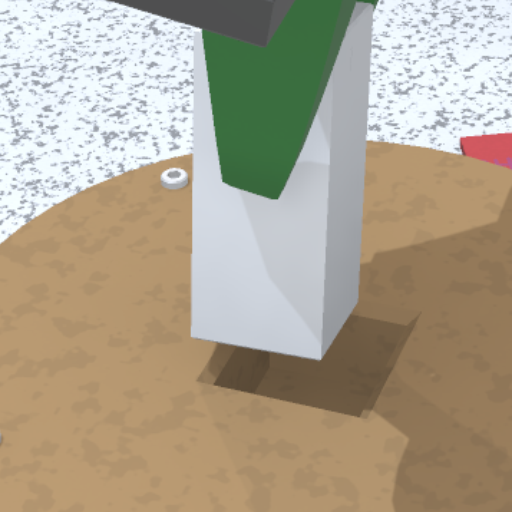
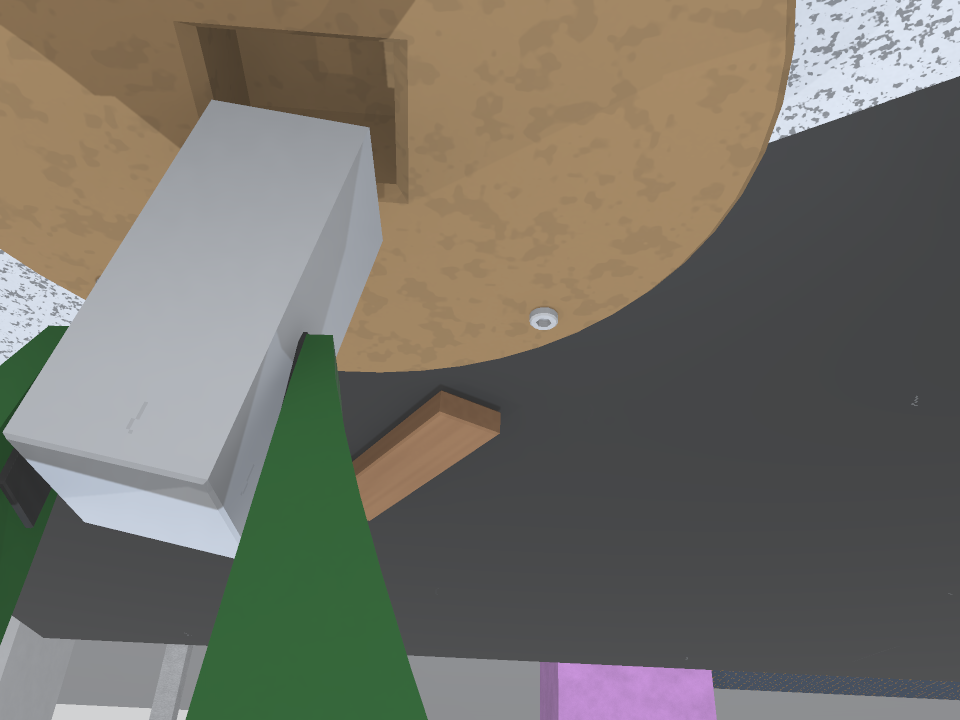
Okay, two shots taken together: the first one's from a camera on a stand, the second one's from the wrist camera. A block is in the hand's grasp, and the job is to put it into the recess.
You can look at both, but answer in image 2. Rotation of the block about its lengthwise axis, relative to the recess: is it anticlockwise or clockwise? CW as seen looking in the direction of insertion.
Anticlockwise
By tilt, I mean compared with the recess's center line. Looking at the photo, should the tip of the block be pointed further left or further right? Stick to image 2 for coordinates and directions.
It should be pointed further left.
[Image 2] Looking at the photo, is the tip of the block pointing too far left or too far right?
It's pointing too far right.
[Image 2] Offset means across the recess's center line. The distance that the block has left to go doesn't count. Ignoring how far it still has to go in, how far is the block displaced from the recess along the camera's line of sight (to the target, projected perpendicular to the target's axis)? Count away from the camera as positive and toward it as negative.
+5.0 mm
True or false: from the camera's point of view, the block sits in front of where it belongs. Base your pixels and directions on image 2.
False
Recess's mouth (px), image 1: [310, 345]
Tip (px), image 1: [275, 321]
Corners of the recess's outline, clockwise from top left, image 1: [266, 288], [406, 316], [359, 408], [211, 376]
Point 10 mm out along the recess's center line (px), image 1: [309, 289]
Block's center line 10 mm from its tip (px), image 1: [277, 257]
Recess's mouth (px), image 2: [303, 122]
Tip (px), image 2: [303, 172]
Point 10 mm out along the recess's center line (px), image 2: [289, 181]
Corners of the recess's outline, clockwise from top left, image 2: [192, 36], [391, 52], [395, 193], [228, 181]
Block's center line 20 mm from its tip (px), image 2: [241, 297]
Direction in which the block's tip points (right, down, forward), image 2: [0.23, -0.81, 0.54]
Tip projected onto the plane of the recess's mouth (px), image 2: [307, 154]
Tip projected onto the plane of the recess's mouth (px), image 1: [276, 338]
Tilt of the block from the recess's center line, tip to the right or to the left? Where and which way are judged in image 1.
Left
